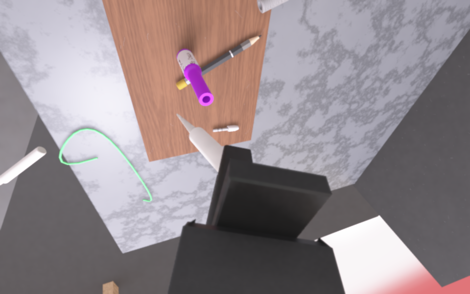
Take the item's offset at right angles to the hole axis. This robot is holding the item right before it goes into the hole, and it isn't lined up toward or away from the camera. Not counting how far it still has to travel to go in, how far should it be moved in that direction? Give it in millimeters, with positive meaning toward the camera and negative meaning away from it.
-15 mm
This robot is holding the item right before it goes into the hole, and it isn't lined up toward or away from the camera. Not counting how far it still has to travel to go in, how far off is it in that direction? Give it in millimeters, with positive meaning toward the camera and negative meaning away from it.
+15 mm
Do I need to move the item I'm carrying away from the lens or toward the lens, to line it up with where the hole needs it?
I need to move it away from the lens.
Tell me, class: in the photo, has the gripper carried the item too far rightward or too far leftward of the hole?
It has carried it too far leftward.
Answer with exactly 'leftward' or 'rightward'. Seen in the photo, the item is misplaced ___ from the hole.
leftward
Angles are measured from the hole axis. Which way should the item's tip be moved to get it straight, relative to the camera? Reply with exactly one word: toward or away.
toward
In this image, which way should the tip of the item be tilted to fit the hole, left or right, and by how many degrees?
Right, 12 degrees
